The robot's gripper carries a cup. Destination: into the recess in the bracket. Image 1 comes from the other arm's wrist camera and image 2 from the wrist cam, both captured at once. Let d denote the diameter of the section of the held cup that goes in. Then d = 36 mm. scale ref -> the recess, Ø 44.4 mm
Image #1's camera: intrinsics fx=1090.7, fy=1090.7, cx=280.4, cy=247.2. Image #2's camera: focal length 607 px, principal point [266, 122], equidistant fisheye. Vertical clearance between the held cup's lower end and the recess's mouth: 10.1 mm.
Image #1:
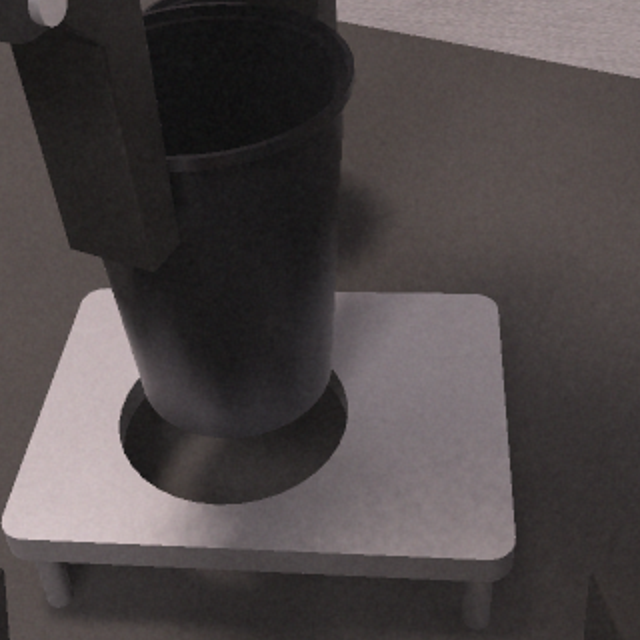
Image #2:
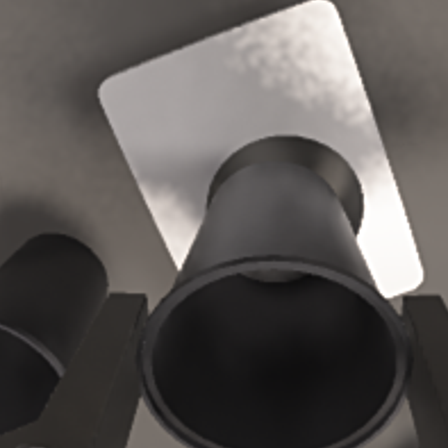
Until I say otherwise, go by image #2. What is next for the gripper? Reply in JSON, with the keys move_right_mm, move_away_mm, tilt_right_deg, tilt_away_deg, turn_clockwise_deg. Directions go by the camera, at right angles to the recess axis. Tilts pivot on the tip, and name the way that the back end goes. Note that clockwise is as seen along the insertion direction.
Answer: {"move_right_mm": 2.7, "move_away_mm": 0.5, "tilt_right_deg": 0, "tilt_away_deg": 0, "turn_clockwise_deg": 0}
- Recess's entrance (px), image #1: [233, 412]
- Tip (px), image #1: [237, 366]
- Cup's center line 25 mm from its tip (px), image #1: [223, 264]
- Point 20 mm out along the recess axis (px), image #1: [222, 336]
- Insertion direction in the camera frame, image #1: [0.07, 0.78, 0.62]
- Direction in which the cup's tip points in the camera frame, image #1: [0.07, 0.78, 0.62]
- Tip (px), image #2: [275, 225]
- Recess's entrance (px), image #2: [285, 211]
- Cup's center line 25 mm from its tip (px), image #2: [275, 272]
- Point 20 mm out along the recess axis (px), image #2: [286, 243]
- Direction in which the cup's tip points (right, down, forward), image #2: [0.02, -0.27, 0.96]
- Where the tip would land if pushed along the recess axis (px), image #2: [275, 209]
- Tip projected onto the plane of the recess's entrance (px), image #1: [241, 403]
